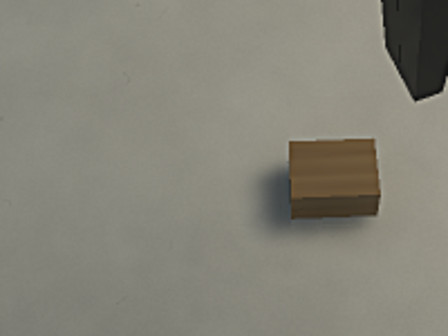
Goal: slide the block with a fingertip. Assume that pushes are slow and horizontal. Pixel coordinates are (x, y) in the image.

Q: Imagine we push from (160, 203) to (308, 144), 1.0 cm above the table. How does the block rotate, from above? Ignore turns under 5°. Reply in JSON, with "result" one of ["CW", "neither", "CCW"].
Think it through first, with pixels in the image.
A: In the image, it goes mostly right.
The center of mass is at (333, 178).
The push's line passes above the center of mass.
Pushing right, above the center of mass, turns it clockwise.
Answer: {"result": "CW"}
